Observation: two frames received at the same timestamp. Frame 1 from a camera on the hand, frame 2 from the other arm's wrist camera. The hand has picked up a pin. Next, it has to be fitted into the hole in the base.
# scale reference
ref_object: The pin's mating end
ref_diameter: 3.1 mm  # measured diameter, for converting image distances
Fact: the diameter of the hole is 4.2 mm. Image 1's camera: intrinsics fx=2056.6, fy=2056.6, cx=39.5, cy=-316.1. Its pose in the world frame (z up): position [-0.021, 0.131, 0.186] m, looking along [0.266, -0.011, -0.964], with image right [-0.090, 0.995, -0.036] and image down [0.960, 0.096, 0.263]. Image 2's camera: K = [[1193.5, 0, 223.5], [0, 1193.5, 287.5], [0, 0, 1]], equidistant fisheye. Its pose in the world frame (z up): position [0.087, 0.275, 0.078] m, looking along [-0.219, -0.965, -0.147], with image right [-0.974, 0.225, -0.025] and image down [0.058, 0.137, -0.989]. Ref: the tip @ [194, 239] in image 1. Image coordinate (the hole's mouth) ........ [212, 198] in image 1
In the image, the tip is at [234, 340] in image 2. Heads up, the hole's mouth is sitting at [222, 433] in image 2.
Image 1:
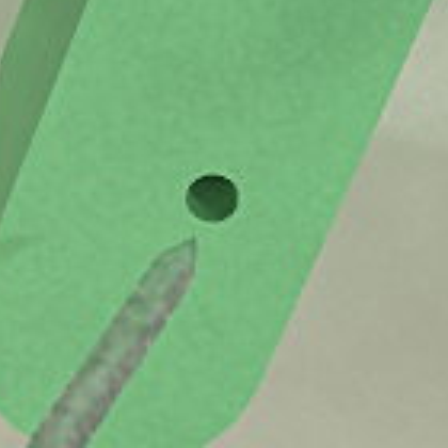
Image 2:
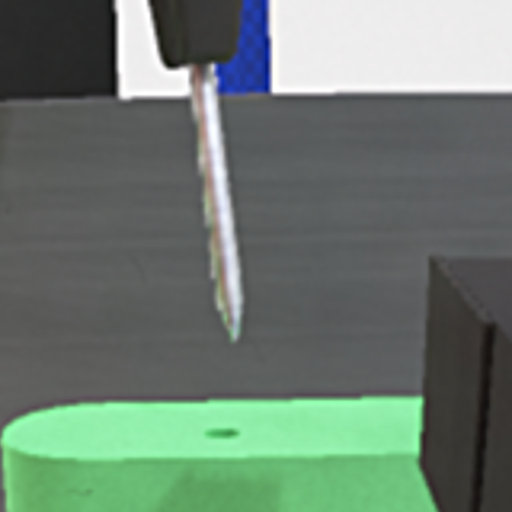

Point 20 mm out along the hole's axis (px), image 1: [225, 345]
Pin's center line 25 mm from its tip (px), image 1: [66, 430]
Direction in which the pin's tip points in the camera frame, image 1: [0.38, -0.23, 0.89]
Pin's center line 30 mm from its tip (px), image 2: [203, 94]
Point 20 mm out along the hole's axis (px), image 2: [217, 258]
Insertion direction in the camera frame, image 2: [0.03, 0.99, 0.15]
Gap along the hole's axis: 0.0103 m
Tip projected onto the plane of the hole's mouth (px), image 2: [236, 427]
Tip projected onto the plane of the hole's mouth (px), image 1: [189, 170]
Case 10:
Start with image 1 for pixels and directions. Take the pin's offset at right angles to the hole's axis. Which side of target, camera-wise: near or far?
Near.
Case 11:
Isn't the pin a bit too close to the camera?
Yes
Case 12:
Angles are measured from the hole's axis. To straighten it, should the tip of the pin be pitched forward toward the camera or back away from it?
The tip should be pitched forward toward the camera.
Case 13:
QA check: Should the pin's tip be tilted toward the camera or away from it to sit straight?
The tip should be tilted 2.7° toward the camera.
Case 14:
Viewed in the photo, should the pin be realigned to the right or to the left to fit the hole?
Right
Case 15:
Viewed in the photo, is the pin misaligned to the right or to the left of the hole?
Left
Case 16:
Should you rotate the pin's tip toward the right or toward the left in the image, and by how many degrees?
Toward the left, 20.4°
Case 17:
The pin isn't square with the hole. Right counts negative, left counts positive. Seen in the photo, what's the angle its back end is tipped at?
20.4°
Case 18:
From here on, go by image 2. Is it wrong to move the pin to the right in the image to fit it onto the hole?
Yes
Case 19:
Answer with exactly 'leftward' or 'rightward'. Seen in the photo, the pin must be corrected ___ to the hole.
leftward
